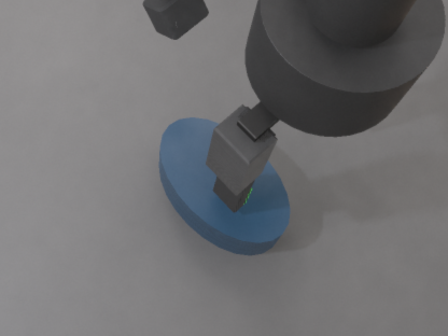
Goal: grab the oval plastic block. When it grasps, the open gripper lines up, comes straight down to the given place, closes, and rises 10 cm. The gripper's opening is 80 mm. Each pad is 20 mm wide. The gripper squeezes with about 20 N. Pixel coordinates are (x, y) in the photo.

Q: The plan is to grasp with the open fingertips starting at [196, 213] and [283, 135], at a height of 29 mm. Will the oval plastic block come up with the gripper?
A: No.
